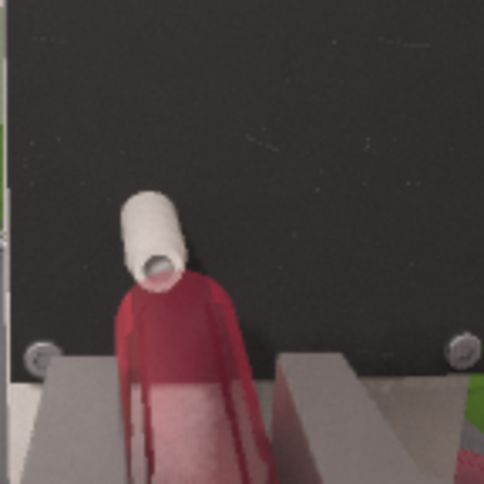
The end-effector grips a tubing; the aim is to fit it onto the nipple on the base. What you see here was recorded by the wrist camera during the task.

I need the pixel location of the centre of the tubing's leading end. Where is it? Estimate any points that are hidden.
(176, 325)
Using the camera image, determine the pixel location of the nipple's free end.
(158, 269)
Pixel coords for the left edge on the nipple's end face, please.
(134, 274)
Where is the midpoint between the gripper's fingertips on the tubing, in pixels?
(193, 440)
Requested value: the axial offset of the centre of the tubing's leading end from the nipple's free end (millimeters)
27.5 mm
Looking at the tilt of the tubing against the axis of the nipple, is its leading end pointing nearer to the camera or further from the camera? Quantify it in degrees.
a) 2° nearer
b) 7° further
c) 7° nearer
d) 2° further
d
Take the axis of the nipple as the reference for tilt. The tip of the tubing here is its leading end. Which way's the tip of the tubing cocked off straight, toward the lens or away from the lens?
Away
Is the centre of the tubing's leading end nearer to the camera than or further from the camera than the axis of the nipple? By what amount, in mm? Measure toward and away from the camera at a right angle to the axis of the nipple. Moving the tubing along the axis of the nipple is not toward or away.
nearer, 4.1 mm
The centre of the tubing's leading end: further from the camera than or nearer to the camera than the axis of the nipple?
nearer
